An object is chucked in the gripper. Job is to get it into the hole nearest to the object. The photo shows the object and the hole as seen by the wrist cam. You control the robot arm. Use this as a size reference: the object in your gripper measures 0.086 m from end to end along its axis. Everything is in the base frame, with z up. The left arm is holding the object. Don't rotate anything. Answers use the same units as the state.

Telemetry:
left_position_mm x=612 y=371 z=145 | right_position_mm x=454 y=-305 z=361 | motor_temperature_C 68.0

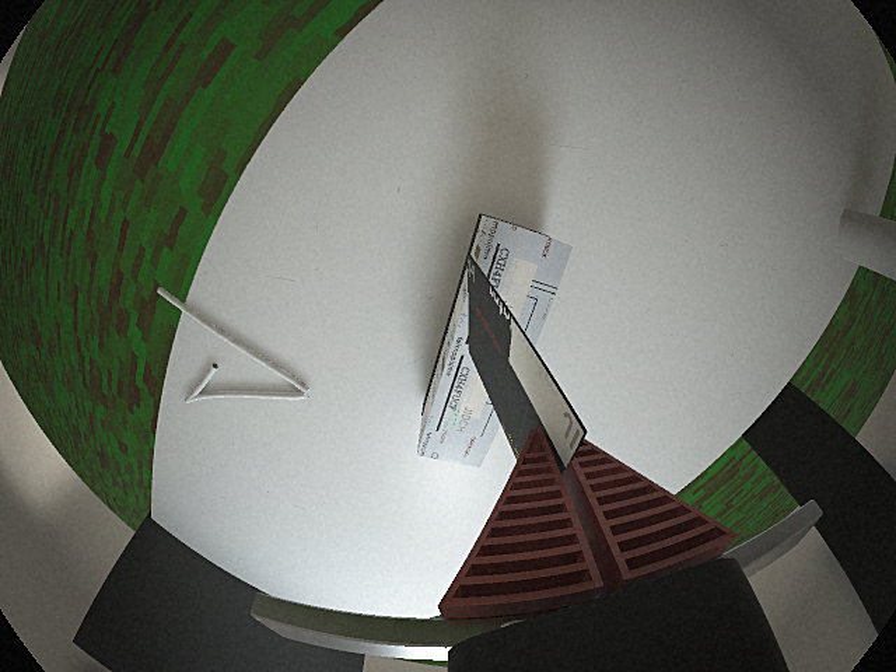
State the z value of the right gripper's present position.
361 mm

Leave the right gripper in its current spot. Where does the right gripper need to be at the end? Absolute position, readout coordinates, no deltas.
x=454 y=-305 z=361
